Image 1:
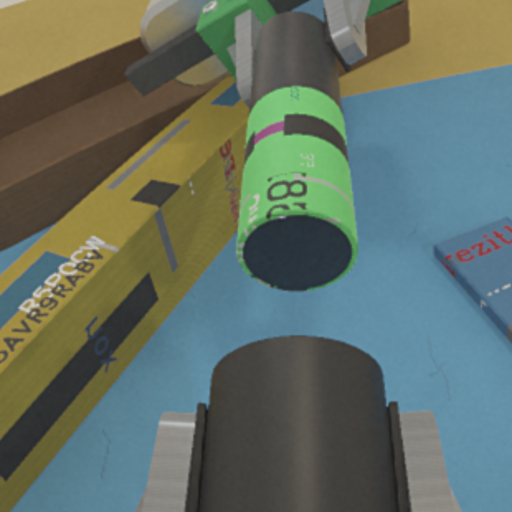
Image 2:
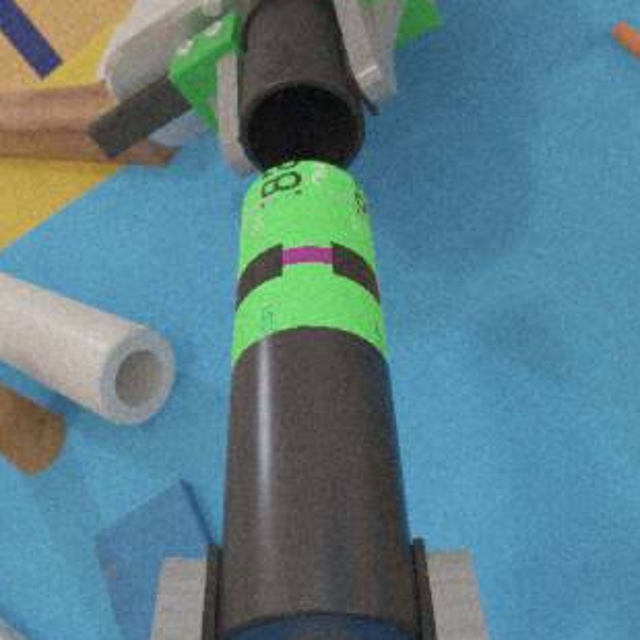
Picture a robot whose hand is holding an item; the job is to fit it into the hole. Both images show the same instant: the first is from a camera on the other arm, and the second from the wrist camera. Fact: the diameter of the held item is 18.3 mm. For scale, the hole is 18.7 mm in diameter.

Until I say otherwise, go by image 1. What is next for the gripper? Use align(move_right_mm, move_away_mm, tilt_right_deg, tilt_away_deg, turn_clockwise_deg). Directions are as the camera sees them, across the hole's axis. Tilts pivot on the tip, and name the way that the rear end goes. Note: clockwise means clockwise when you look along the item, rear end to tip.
align(-0.1, -0.2, 0, 0, 0)
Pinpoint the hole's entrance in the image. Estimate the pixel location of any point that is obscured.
(297, 381)
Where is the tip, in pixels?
(297, 255)
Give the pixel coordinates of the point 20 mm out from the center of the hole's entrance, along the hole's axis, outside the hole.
(296, 263)
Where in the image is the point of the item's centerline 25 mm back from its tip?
(296, 151)
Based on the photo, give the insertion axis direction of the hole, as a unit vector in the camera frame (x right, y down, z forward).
[-0.01, 0.63, -0.77]
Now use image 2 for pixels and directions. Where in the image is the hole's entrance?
(302, 133)
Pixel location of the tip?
(305, 212)
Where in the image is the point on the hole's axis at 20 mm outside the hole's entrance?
(304, 203)
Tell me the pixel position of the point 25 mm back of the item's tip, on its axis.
(309, 335)
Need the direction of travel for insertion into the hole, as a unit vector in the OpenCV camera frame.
[-0.01, -0.64, 0.77]
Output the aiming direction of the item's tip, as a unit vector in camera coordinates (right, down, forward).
[-0.01, -0.63, 0.77]
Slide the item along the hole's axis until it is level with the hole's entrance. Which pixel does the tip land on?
(302, 134)
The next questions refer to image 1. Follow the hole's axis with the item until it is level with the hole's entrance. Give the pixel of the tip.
(298, 382)
